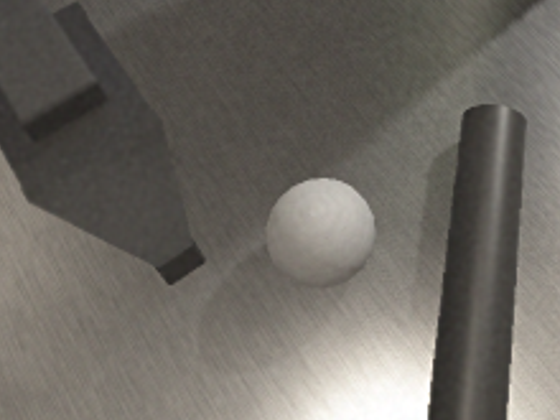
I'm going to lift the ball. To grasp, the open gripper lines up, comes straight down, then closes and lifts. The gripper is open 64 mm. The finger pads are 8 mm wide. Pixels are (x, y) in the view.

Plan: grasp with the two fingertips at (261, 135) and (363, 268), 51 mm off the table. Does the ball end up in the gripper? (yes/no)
no
